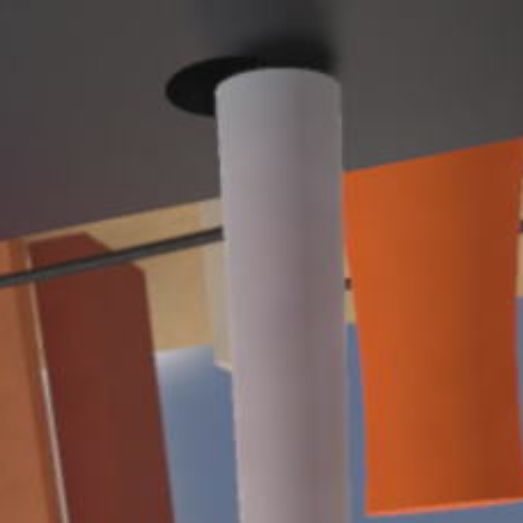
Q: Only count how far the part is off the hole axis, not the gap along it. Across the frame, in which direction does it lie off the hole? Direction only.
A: right
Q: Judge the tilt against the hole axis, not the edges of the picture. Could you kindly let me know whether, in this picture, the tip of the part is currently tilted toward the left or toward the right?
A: The tip is tilted toward the right.
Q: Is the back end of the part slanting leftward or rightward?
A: It slants leftward.
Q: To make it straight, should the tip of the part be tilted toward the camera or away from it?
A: The tip should be tilted 6° away from the camera.
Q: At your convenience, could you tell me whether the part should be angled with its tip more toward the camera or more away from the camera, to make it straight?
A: Away
